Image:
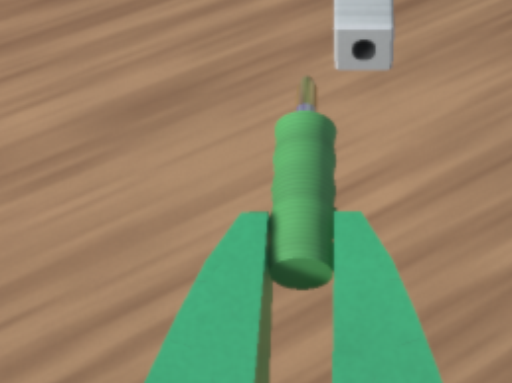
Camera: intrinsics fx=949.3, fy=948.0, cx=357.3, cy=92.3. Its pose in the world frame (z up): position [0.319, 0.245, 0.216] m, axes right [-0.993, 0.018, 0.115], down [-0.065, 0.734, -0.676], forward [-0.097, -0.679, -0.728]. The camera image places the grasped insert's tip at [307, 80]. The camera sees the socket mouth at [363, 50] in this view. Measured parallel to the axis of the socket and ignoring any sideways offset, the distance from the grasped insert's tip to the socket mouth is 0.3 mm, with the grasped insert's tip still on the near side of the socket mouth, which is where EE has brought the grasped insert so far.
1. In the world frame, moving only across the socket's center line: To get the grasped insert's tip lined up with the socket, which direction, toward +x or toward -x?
-x
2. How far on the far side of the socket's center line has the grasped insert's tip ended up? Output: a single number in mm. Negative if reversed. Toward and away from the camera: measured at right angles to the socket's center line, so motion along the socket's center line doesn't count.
6.1
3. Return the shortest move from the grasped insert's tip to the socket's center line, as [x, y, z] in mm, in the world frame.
[-6.8, 0.6, 6.7]
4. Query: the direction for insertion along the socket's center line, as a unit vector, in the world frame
[0.00, -1.00, 0.09]
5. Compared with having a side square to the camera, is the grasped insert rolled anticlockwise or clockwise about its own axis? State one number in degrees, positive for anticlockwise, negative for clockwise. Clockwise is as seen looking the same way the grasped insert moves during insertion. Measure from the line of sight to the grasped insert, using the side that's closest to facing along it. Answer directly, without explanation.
4
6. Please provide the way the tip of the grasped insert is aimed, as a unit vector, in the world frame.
[0.00, -1.00, 0.09]
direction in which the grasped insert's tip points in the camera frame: [-0.01, -0.79, 0.61]
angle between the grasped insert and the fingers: 0°
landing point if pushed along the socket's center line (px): [307, 78]
